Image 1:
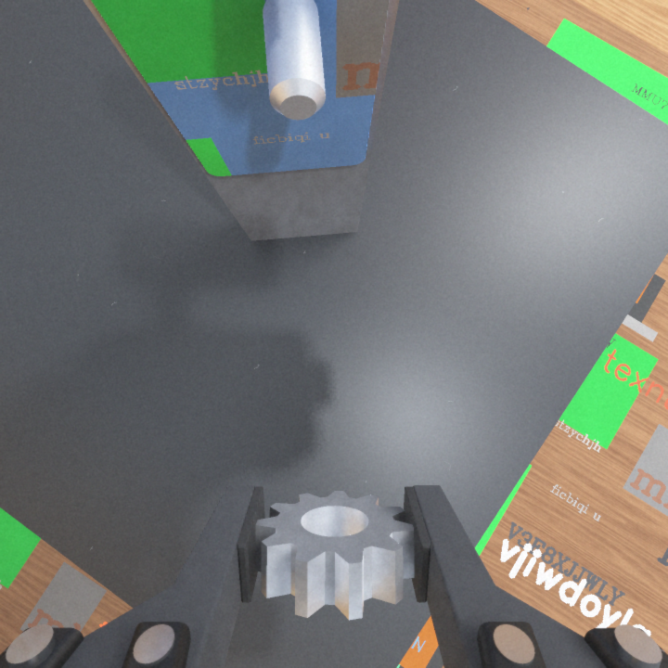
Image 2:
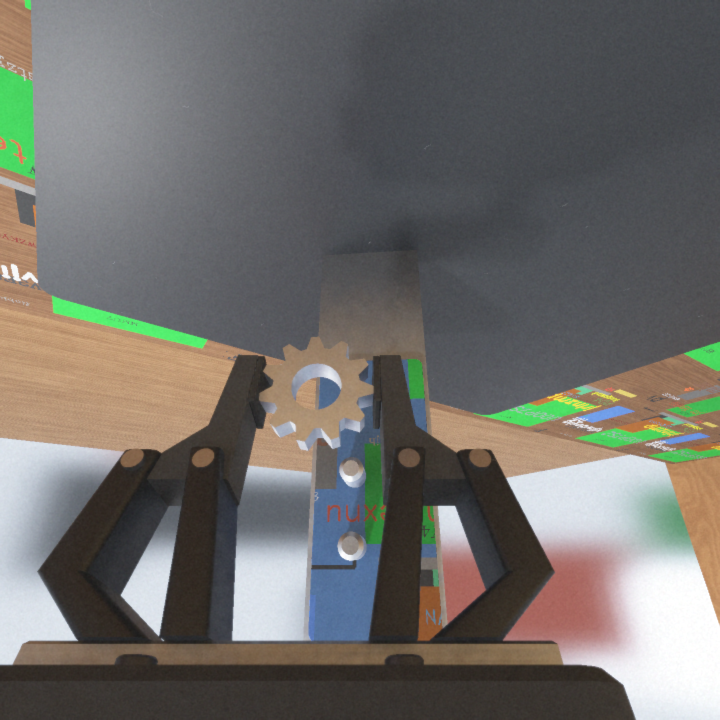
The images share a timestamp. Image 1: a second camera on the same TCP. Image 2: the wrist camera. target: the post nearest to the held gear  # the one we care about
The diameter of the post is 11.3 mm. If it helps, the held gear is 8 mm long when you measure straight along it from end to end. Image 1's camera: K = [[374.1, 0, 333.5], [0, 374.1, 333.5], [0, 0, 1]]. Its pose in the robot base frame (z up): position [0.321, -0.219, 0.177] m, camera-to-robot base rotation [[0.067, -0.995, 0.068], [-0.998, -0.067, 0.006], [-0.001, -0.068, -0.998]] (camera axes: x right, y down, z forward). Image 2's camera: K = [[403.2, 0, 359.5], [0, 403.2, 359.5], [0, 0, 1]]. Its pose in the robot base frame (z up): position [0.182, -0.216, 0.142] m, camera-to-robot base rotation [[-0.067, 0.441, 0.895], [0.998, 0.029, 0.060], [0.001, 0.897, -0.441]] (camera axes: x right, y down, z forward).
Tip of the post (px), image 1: (298, 108)
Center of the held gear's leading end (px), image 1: (334, 519)
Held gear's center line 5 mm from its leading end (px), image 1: (334, 546)
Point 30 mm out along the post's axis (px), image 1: (310, 253)
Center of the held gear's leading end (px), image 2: (319, 398)
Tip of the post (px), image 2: (350, 468)
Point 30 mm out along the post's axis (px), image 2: (342, 453)
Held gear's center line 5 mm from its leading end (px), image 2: (317, 391)
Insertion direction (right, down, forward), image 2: [0.09, 0.44, 0.89]
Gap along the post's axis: 82 mm
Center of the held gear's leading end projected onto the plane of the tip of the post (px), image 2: (350, 460)
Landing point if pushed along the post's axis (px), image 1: (301, 118)

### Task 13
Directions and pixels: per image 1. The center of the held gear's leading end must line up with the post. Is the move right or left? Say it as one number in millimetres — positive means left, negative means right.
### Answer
0

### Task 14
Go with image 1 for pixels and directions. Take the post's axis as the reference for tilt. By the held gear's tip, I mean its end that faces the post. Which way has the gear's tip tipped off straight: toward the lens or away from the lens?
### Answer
Toward the lens, by 2°.

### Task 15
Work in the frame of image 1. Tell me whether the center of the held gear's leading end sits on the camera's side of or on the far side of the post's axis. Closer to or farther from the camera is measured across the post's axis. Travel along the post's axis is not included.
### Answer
Far side

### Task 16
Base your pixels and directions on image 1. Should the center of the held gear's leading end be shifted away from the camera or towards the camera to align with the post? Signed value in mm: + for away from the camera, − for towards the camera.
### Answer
-3

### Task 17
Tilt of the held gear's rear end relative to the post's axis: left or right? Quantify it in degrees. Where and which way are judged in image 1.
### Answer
5 degrees left

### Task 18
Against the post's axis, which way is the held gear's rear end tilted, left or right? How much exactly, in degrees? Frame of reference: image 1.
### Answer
5 degrees left
